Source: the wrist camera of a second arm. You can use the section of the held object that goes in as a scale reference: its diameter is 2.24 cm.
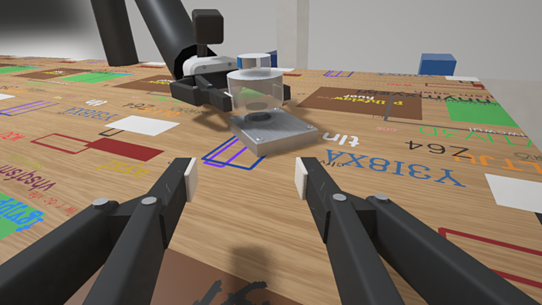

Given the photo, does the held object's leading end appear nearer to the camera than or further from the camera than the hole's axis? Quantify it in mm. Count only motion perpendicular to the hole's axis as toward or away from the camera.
Hard to tell from this view: probably between 4 mm nearer and 10 mm further. I'd look again from closer, or from another side.
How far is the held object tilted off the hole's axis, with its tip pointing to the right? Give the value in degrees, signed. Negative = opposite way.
0
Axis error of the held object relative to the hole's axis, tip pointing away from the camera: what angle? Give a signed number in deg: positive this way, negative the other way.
1
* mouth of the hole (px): (259, 116)
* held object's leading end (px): (257, 113)
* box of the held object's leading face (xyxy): [248, 110, 265, 115]
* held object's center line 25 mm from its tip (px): (255, 88)
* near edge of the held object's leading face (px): (257, 115)
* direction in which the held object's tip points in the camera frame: [0.03, 0.89, 0.46]
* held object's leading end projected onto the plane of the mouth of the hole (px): (257, 117)
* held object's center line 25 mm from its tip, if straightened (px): (255, 88)
